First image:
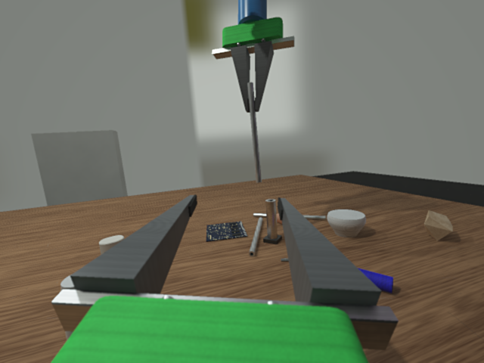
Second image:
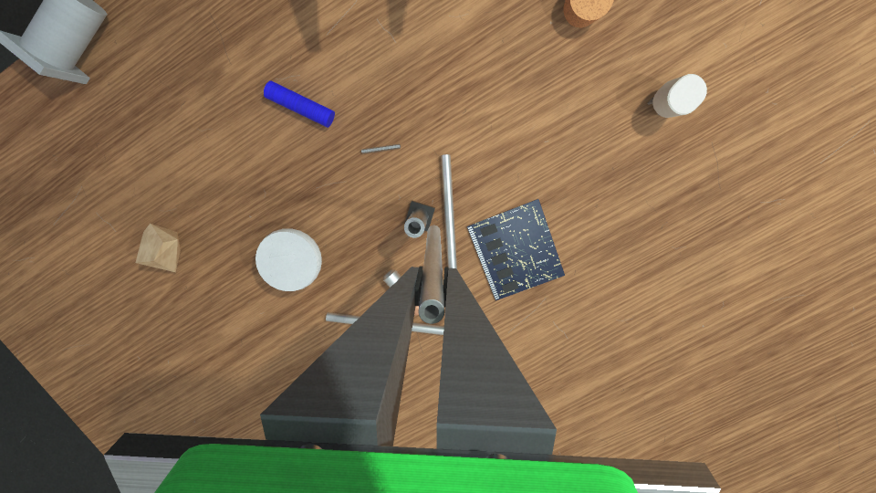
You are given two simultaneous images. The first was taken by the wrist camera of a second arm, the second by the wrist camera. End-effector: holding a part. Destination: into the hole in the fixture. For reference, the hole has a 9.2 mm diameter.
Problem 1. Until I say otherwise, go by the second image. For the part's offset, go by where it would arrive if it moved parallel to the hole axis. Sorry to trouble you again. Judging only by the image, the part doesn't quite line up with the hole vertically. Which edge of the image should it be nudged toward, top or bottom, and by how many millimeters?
Bottom, 2.6 mm
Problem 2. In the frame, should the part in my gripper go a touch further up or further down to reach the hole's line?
down
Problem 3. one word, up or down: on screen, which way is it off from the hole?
up
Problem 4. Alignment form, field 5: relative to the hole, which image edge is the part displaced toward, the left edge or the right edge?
Right edge
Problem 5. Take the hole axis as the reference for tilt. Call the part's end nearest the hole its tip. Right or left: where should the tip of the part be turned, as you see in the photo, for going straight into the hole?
right
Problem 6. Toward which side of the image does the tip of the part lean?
Left
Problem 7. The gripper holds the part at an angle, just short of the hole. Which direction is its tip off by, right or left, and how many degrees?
Left, 2 degrees
